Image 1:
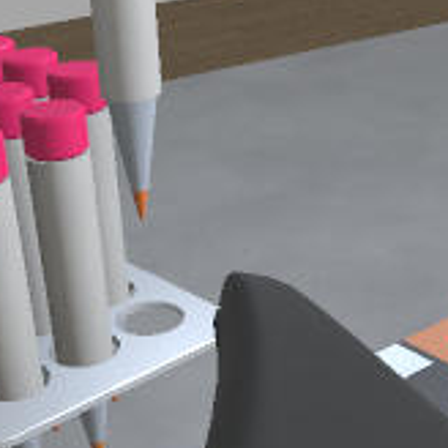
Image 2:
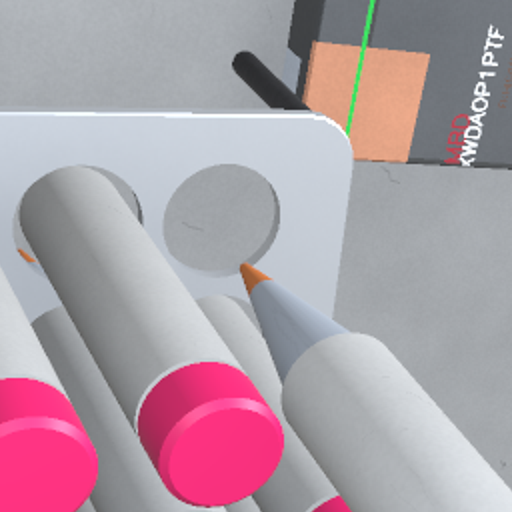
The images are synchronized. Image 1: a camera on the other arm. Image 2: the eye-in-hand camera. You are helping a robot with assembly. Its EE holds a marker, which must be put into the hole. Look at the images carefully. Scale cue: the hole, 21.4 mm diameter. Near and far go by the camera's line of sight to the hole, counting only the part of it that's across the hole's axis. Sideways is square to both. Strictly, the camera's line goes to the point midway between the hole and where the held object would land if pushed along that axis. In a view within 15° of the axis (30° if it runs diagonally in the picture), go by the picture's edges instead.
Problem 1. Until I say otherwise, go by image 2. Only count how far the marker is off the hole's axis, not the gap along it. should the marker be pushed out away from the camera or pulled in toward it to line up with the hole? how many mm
pushed out away from the camera, 8.9 mm
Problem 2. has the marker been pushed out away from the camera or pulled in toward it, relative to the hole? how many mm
pulled in toward the camera, 8.9 mm
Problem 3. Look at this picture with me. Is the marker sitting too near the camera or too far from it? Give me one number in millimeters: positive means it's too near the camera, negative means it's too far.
+8.9 mm
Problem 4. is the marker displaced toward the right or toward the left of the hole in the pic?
toward the left
